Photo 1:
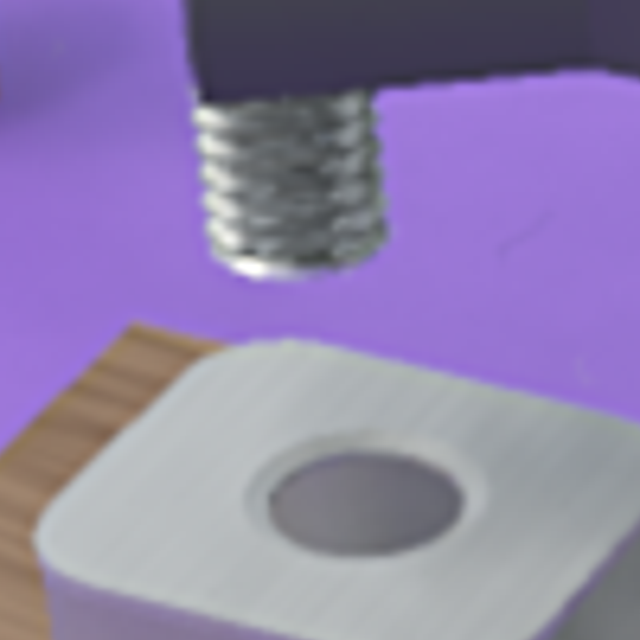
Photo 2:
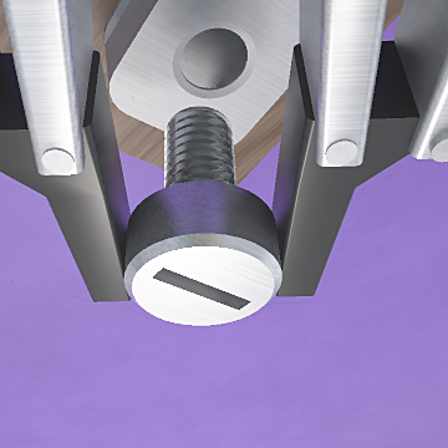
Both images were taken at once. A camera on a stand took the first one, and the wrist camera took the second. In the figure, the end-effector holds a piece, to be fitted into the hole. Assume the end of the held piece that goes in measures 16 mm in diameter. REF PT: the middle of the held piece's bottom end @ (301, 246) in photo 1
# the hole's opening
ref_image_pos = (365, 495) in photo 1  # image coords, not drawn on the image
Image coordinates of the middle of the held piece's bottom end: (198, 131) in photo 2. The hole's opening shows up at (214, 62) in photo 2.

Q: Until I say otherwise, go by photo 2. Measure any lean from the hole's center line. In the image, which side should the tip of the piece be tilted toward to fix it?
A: Left
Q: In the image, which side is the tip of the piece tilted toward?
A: Right
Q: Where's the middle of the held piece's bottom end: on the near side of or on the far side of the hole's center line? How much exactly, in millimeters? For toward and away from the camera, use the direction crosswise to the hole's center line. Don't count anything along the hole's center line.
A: 1.6 mm to the far side
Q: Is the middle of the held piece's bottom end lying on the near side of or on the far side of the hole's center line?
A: far side
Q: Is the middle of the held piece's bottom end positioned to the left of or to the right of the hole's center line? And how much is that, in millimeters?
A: 7.7 mm left
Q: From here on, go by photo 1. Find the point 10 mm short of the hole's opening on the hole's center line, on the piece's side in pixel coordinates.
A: (358, 396)
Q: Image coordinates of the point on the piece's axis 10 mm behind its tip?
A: (289, 136)
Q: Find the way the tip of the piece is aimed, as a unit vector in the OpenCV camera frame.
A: [0.01, 0.83, 0.55]
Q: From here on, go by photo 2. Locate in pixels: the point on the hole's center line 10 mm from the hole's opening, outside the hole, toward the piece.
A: (221, 87)
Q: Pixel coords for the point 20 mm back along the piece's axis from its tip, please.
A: (200, 195)
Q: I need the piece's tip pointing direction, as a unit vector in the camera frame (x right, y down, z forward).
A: [-0.02, -0.84, 0.54]
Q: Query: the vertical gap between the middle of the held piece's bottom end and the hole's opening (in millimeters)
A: 21.1
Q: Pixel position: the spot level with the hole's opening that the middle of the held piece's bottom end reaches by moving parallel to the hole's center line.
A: (186, 76)
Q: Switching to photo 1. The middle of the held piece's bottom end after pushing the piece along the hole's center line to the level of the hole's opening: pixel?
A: (318, 455)
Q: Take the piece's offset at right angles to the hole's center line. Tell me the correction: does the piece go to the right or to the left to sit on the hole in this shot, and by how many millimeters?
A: To the right, 3.8 millimeters
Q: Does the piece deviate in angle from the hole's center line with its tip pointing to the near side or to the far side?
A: near side
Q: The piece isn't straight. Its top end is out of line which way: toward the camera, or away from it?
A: away
